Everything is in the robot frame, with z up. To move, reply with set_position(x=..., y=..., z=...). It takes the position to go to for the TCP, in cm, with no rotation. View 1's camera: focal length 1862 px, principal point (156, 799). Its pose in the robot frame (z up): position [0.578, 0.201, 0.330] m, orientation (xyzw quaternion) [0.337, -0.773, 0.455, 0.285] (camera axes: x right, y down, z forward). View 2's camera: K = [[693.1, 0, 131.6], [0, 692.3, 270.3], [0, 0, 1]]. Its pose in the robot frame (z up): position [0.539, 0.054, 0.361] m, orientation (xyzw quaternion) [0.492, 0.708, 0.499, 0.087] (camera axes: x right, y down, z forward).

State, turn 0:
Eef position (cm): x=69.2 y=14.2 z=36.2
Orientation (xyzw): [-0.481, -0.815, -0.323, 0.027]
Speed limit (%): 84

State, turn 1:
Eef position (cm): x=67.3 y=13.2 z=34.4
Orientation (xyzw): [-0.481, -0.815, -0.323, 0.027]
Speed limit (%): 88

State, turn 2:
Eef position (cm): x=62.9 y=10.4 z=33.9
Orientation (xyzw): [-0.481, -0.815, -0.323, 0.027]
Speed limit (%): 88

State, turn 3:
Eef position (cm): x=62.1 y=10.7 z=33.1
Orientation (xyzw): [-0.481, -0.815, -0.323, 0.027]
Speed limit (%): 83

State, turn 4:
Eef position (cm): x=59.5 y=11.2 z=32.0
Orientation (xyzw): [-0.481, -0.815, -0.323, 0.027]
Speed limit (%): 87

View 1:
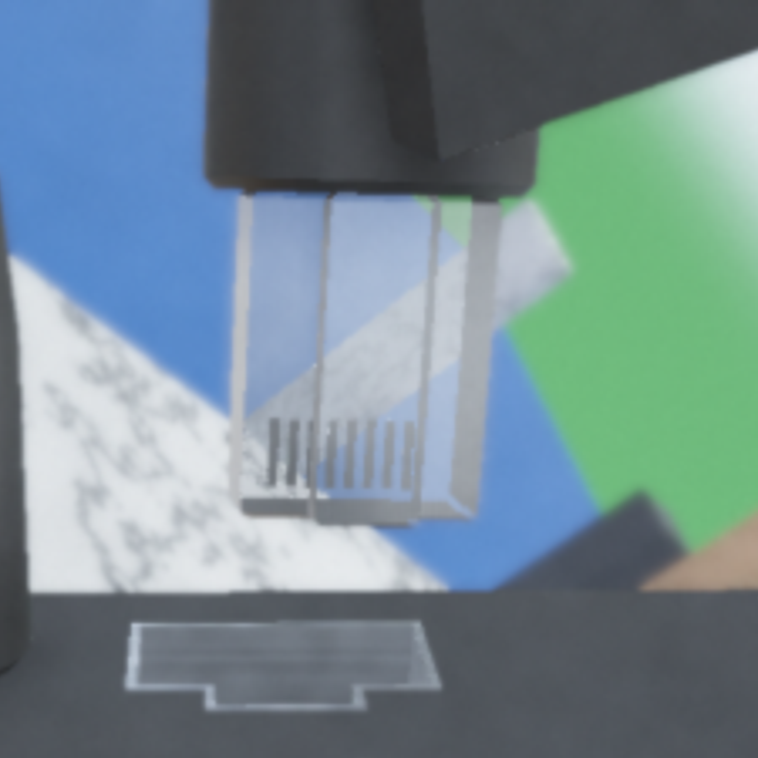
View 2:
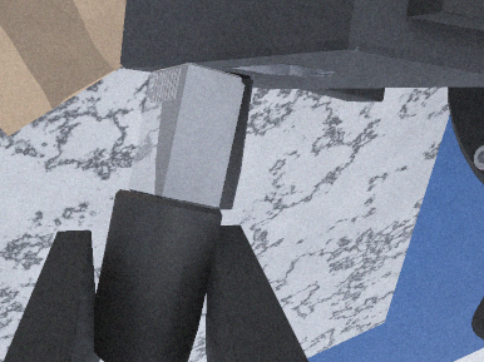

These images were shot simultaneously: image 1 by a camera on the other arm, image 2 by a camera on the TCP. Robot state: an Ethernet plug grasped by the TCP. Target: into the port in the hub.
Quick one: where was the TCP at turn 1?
x=67.3 y=13.2 z=34.4
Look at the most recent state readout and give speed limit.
87%
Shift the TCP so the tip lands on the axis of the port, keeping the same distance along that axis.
set_position(x=59.5, y=12.7, z=31.9)
